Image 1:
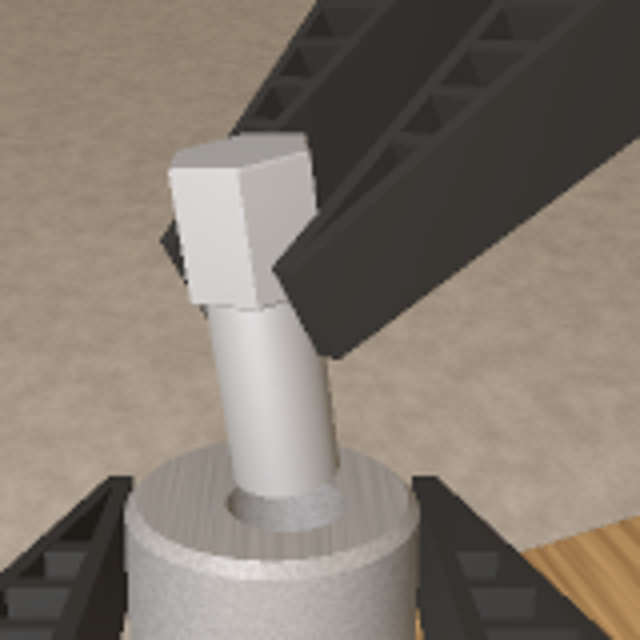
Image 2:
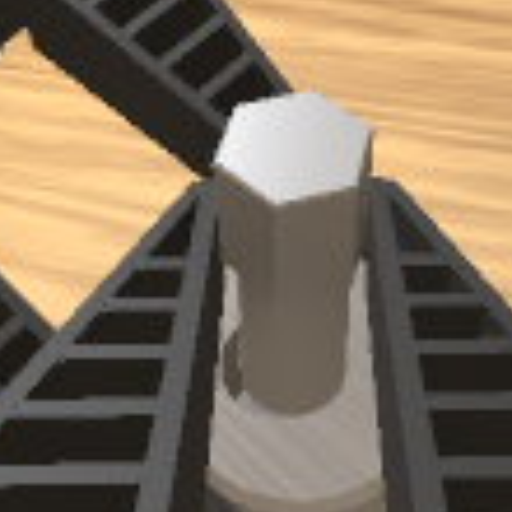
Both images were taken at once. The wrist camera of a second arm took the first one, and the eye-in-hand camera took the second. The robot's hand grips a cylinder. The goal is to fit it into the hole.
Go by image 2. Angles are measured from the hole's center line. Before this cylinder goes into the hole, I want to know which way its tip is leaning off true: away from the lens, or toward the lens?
Toward the lens
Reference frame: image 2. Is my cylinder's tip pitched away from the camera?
No.
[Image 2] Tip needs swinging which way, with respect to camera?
Away from the camera.
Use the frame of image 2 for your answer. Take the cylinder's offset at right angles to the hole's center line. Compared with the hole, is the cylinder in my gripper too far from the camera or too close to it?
It's too close to the camera.
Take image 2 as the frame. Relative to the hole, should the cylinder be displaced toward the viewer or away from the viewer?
Away from the viewer
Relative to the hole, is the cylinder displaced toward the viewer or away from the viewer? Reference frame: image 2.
Toward the viewer
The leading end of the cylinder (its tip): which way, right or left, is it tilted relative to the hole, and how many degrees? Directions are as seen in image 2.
Left, 2°
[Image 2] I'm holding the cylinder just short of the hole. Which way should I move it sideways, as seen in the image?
Left.
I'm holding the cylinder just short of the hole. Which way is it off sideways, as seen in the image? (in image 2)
Right.
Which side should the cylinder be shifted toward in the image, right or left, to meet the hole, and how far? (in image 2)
Left, 2.7 mm
